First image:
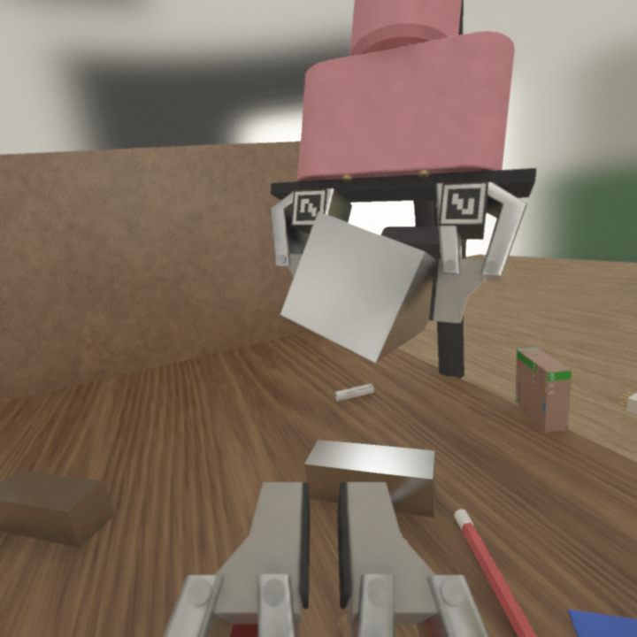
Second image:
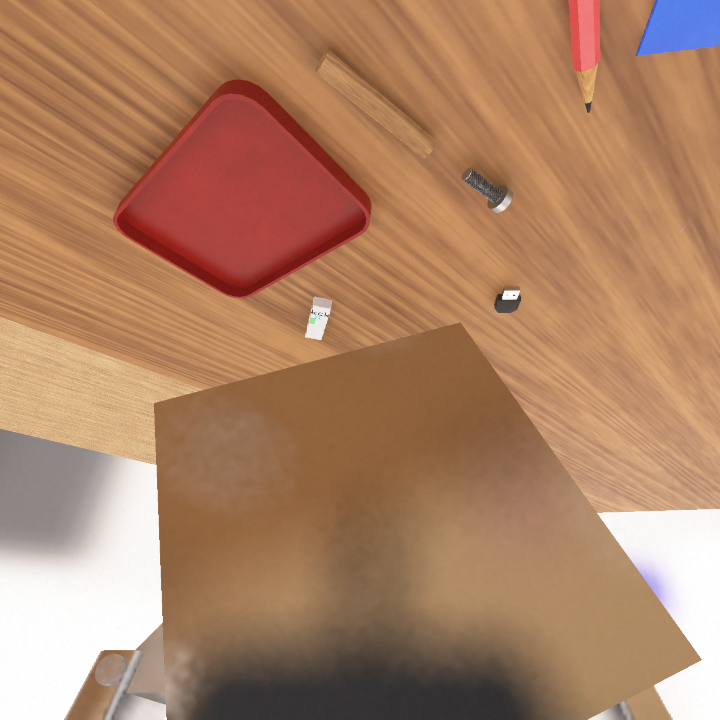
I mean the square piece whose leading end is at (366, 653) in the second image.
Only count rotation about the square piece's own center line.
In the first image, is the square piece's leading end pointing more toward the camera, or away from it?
Toward
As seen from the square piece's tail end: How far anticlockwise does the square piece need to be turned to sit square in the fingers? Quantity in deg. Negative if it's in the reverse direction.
-19
